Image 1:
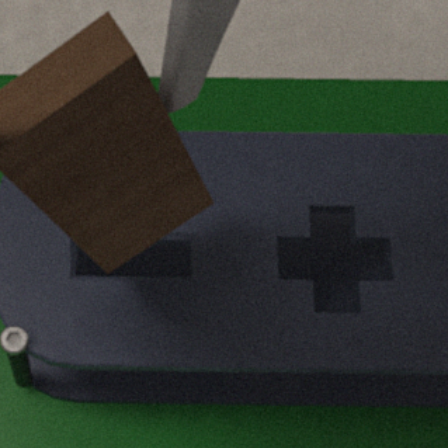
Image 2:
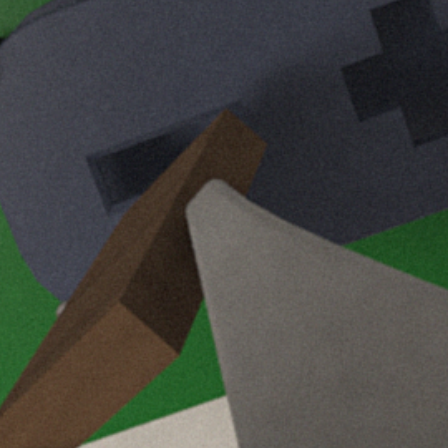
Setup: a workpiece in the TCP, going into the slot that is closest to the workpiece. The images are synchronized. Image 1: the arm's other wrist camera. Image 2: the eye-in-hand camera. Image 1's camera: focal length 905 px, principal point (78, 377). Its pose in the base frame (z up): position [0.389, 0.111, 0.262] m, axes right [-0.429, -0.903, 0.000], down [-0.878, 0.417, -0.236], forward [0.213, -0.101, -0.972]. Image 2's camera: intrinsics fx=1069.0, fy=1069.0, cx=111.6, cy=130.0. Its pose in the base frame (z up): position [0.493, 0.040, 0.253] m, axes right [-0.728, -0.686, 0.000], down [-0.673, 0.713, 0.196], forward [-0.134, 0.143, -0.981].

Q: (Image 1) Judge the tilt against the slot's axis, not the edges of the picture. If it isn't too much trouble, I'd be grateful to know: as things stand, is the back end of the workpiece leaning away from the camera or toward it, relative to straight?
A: Toward

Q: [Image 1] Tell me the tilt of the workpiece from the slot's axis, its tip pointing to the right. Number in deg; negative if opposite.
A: +18

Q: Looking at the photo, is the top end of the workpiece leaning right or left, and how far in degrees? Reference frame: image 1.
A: Left, 18°

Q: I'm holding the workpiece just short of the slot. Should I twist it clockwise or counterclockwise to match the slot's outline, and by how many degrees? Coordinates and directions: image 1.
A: Clockwise, 29 degrees.

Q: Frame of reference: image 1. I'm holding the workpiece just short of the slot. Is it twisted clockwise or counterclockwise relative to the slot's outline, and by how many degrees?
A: Counterclockwise, 29 degrees.
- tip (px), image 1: (150, 222)
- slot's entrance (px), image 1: (134, 255)
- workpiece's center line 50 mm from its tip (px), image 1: (76, 123)
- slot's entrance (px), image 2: (174, 158)
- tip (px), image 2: (193, 180)
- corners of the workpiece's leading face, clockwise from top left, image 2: (226, 107), (267, 144), (162, 247), (124, 213)
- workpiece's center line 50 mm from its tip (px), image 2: (109, 336)
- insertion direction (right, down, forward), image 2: [0.00, -0.20, 0.98]
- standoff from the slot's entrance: 20 mm
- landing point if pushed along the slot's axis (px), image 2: (185, 154)
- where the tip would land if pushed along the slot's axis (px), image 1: (143, 255)

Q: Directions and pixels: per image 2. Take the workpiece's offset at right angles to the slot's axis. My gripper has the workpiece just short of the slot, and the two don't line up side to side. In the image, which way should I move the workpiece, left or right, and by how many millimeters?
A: Left, 2 mm

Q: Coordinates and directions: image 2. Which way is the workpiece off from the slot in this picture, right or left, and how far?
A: Right, 2 mm
